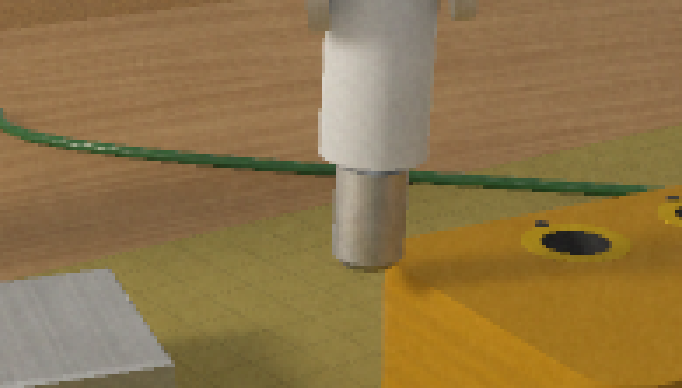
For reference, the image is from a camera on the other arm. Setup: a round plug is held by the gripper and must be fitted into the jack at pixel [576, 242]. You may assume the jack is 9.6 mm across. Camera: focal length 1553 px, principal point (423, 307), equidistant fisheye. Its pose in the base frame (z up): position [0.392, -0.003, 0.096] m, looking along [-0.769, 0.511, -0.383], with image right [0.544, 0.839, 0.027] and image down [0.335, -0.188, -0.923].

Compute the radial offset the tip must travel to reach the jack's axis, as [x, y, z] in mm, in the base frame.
[2.3, 31.0, 0.0]

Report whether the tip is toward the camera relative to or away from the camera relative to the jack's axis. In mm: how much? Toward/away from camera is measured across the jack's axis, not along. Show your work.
Tip at (367, 263), jack at (576, 242)
Gap along the axis ≈ 2.1 mm
Pushed straight in, it lands at (366, 278)
Its miss has a component of 44.6 px toward the camera
Scale that way ≈ 2.76 px/mm
Offset = 44.6 / 2.76 = 16.2 mm
=> Toward, 16.2 mm

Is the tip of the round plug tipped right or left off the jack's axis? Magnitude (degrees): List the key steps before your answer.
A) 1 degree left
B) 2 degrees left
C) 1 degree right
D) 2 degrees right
Tip at (367, 263)
30 mm back along its center line: (381, 24)
If it were straight, that would be at (371, 24)
The difference has a component of 10.0 px right
At about 8.52 px/mm, that's 10.0 / 8.52 = 1.2 mm
Its back end leans asin(1.2 / 30) = 2° that way, so its tip points left
=> B

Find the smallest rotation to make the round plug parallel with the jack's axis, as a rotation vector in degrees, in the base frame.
[2, -1, 0]

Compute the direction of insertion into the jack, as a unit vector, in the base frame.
[0.00, 0.00, -1.00]

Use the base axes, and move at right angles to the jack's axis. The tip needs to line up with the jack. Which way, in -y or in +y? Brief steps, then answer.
Move right ≈ 26.6 mm, along [0.58, 0.81, 0.00]
Move away from the camera ≈ 16.2 mm, along [-0.81, 0.58, 0.00]
y: 26.6 × 0.81 + 16.2 × 0.58 = 30.9 mm
=> +y

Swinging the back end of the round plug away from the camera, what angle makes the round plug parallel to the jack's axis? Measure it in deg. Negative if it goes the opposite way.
0

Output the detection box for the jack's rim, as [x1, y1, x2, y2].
[540, 230, 611, 255]

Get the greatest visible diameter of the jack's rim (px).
71 px

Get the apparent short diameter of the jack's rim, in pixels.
24 px

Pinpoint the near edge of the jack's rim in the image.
(577, 255)

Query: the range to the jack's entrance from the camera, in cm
20.7 cm

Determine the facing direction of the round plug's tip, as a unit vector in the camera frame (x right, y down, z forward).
[-0.07, 0.92, 0.38]

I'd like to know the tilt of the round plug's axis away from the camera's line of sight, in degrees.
69 degrees
